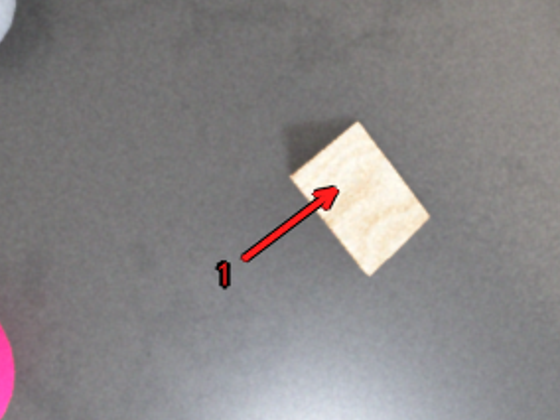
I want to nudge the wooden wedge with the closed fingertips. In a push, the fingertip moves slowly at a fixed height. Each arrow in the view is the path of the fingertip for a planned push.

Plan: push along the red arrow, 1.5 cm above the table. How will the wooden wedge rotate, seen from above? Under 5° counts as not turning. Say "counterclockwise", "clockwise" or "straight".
clockwise
